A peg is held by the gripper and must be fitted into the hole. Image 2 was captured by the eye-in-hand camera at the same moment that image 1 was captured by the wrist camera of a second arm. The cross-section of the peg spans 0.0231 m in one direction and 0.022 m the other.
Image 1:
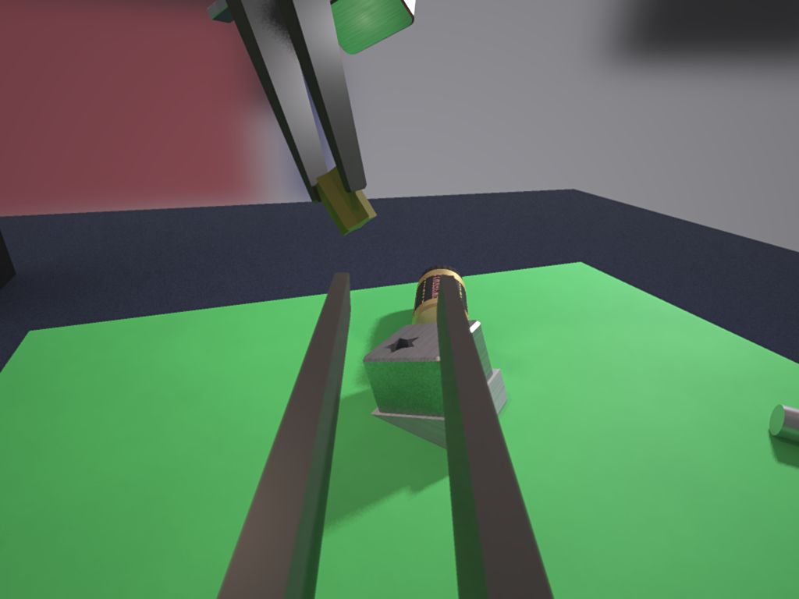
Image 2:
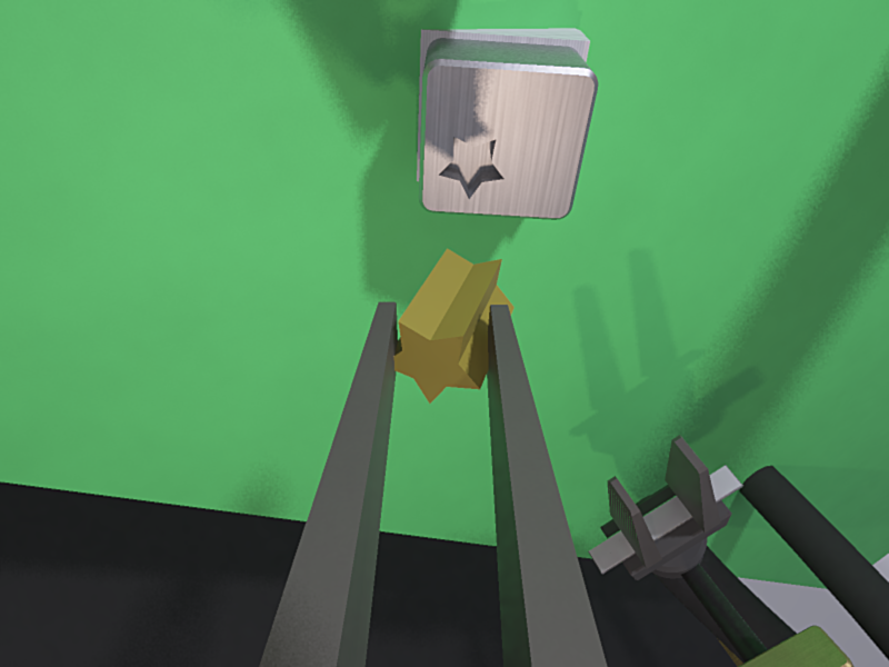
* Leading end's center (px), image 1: (359, 225)
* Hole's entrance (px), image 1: (401, 344)
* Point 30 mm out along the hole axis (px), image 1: (387, 298)
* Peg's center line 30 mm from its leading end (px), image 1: (331, 179)
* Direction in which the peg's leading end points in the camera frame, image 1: [0.52, 0.85, 0.04]
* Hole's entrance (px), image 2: (472, 166)
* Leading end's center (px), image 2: (472, 286)
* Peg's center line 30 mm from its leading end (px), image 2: (433, 357)
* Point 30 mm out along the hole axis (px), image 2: (474, 202)
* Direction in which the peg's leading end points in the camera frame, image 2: [0.32, -0.58, 0.75]
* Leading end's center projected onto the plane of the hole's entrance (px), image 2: (466, 172)
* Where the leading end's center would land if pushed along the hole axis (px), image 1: (396, 346)
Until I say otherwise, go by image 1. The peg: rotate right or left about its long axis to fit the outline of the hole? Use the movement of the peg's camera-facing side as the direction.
Left
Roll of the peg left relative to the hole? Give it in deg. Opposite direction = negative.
-2
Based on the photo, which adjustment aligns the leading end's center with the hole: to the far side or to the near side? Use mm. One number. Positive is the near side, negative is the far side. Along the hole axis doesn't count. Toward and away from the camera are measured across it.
-0.8
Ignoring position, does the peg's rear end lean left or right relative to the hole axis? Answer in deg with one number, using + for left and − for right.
+14
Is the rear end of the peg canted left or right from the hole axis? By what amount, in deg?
Left, 14°
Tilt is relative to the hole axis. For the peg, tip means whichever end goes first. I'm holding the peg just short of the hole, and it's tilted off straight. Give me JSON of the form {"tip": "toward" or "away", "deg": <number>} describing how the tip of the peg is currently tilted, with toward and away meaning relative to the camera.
{"tip": "toward", "deg": 11}
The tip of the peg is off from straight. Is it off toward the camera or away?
toward
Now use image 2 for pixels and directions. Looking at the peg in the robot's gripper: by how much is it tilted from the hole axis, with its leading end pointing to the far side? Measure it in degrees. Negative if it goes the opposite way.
+2
